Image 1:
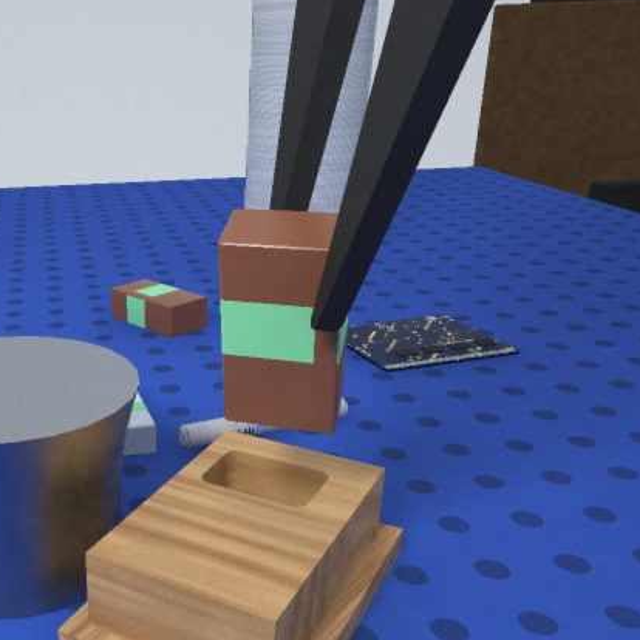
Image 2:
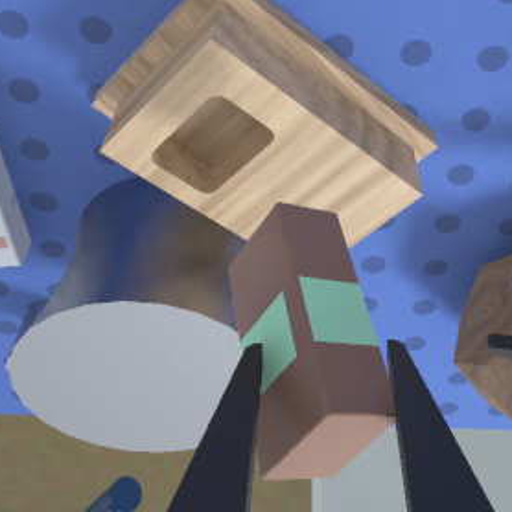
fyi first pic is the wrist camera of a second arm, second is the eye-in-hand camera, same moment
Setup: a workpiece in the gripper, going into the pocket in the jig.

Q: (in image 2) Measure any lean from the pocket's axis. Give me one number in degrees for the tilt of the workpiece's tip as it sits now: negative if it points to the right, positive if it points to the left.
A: +13°
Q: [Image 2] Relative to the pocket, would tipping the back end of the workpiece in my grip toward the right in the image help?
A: No
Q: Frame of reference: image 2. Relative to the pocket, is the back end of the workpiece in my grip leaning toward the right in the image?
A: Yes
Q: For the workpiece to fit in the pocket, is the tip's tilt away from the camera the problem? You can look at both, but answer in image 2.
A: No
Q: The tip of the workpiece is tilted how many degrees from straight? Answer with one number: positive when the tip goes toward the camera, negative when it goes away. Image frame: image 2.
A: +5°
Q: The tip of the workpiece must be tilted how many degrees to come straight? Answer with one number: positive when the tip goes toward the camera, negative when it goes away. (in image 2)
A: -5°
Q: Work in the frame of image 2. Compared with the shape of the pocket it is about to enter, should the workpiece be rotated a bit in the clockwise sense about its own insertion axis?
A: Yes
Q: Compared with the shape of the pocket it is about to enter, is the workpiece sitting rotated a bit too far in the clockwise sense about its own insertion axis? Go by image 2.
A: No
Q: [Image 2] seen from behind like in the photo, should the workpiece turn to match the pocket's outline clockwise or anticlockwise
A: clockwise
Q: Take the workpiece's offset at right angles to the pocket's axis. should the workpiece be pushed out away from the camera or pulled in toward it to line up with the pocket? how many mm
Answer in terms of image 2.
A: pulled in toward the camera, 1 mm
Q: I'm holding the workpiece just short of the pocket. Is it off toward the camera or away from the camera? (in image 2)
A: It's off away from the camera.
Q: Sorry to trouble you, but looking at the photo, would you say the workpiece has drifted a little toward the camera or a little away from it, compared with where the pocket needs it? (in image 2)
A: away
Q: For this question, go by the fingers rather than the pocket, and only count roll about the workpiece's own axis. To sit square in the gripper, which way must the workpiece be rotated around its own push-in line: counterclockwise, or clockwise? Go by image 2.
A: It must be rotated counterclockwise, by 32 degrees.
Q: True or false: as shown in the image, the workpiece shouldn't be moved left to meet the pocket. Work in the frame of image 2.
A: False
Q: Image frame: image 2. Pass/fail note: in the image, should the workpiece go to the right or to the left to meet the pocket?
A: To the left
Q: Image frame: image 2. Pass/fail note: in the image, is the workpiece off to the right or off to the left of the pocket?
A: Off to the right
